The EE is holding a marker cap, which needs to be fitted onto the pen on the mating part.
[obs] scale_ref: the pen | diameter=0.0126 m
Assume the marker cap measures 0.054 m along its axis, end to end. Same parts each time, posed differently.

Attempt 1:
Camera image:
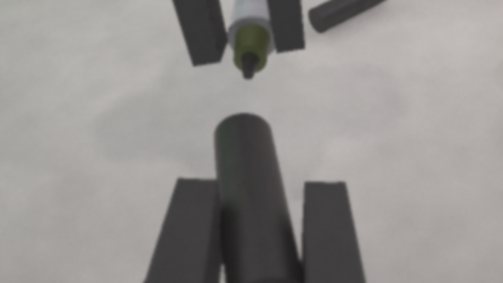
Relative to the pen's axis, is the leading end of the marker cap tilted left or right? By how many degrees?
left, 9°
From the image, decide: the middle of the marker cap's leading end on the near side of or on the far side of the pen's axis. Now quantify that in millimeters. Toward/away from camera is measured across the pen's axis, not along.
far side, 3 mm
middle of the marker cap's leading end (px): [242, 135]
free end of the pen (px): [248, 75]
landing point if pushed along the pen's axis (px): [249, 82]

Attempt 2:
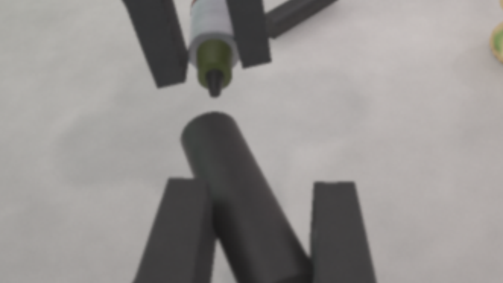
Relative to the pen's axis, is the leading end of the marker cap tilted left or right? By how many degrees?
left, 16°
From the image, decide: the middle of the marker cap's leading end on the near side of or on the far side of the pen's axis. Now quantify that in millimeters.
0 mm
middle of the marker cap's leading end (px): [209, 134]
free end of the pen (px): [214, 93]
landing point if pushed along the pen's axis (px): [208, 92]

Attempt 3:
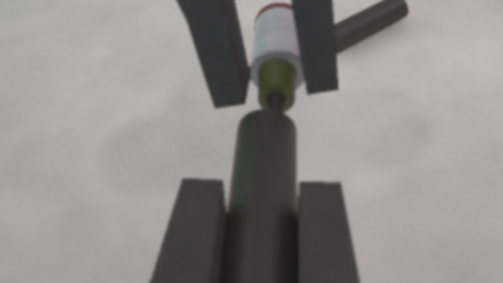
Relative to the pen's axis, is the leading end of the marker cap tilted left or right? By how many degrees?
0°
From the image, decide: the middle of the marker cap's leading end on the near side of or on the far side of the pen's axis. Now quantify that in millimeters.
0 mm
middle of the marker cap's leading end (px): [267, 130]
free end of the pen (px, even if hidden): [275, 118]
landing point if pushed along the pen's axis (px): [267, 116]

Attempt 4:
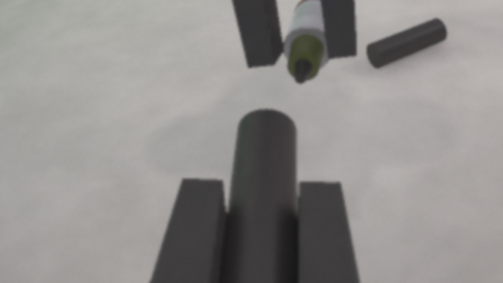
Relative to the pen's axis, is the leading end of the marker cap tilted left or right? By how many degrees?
left, 9°
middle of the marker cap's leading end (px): [267, 130]
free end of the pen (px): [300, 79]
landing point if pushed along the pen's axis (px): [283, 77]
